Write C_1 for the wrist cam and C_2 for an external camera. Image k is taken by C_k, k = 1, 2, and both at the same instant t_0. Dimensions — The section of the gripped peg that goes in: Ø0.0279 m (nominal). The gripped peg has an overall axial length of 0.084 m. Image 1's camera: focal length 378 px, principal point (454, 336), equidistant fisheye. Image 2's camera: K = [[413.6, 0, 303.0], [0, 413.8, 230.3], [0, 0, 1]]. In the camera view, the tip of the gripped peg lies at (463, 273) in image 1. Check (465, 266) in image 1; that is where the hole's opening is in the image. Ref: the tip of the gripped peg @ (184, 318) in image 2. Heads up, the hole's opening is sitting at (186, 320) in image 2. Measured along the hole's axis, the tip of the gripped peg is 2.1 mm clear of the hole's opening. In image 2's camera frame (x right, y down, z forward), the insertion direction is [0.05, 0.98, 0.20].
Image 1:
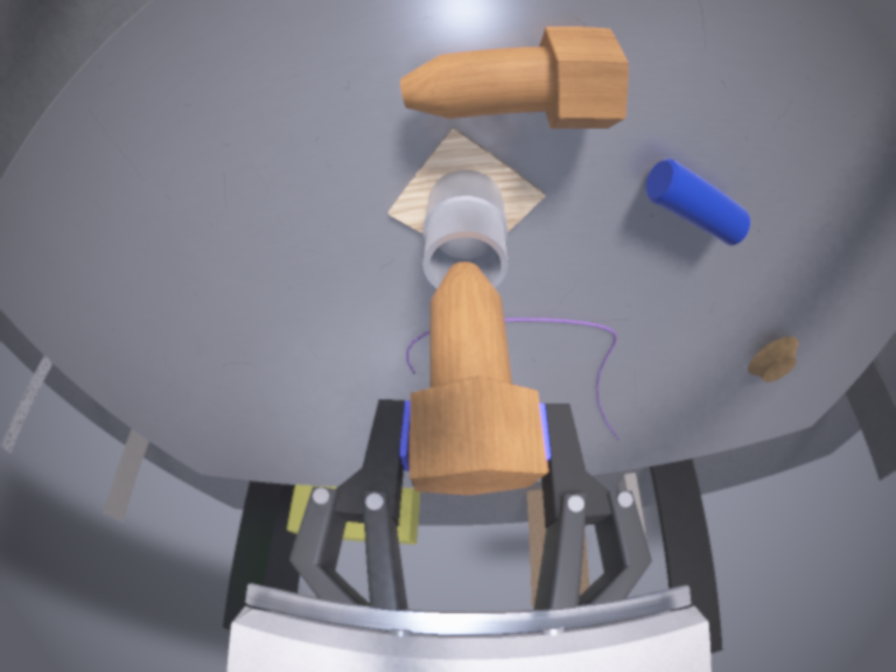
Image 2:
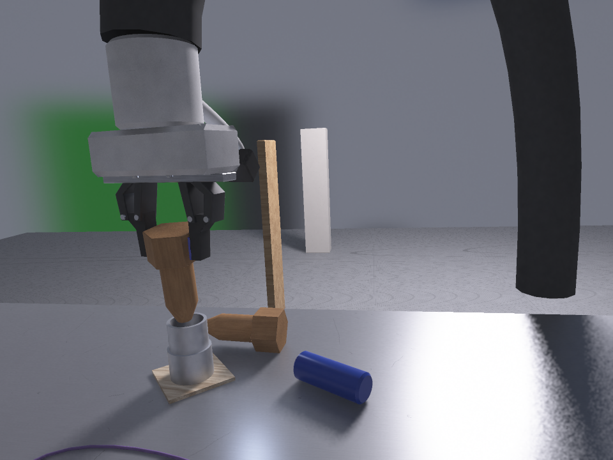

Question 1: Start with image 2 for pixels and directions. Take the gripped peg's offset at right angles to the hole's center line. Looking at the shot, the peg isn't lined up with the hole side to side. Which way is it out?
Left

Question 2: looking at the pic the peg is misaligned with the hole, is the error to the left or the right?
to the left

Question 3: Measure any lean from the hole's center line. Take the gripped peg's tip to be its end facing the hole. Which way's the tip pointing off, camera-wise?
Away from the camera.

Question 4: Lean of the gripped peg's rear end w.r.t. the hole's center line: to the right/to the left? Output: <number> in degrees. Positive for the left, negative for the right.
2

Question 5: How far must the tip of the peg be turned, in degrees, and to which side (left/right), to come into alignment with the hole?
2 degrees, left
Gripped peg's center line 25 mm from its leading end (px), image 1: (467, 323)
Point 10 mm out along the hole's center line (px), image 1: (465, 282)
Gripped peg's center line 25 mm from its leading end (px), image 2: (180, 293)
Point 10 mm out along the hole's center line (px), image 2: (185, 309)
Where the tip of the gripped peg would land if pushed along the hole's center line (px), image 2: (184, 320)
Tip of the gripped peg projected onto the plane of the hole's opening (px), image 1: (463, 270)
